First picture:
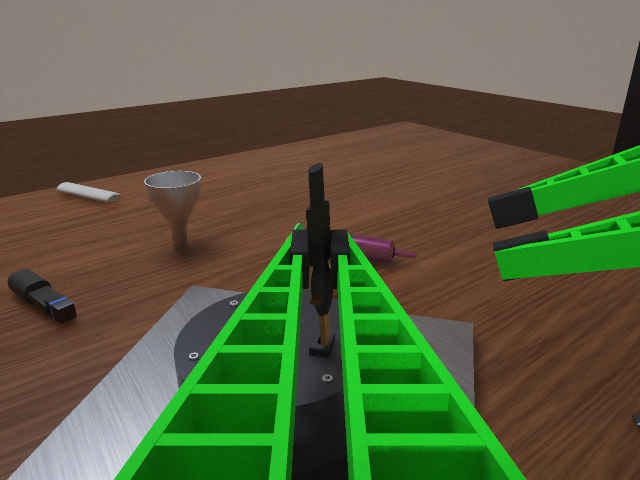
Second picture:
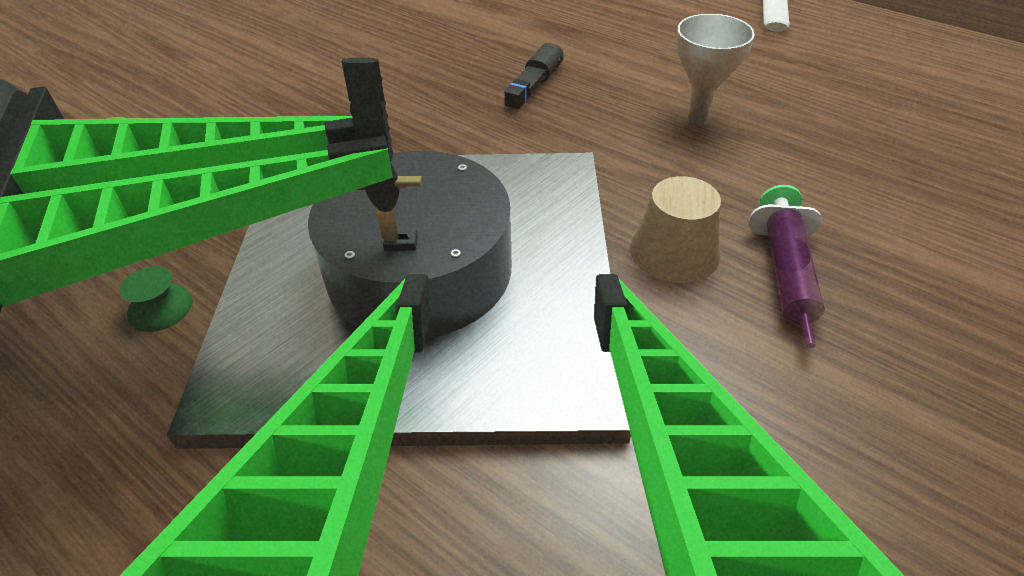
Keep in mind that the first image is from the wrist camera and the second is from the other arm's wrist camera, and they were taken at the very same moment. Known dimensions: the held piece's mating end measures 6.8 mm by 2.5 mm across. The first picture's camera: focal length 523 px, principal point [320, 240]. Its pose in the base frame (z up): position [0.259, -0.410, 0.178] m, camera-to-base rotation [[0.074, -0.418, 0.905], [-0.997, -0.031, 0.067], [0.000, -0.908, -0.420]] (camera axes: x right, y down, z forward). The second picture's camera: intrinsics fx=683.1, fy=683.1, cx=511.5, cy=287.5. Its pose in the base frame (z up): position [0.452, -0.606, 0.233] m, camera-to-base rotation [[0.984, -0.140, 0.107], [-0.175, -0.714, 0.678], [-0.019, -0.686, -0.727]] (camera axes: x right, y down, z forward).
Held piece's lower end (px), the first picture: [325, 344]
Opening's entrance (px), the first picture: [322, 339]
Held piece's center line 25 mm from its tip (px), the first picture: [322, 291]
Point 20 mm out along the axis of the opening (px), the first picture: [322, 298]
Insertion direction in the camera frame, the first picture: [0.00, 0.91, 0.42]
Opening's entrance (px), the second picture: [399, 236]
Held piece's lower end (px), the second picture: [391, 239]
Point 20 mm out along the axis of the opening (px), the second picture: [392, 197]
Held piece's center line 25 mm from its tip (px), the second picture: [382, 188]
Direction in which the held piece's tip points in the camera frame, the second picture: [0.01, 0.72, 0.69]
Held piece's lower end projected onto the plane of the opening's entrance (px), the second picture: [391, 240]
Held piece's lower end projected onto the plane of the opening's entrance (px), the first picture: [325, 345]

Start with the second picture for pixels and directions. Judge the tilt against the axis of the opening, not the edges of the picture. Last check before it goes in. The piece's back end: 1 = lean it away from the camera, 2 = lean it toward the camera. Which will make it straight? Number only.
2

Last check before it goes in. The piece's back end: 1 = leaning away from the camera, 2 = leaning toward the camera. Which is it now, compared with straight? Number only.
1

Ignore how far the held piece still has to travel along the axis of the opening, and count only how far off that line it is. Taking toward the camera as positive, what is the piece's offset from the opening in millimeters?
1 mm

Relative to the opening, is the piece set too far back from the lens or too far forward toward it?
Too far forward toward the lens, 1 mm.

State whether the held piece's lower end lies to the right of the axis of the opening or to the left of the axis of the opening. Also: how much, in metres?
0.004 m left

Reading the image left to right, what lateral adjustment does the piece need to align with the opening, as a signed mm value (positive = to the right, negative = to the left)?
+4 mm
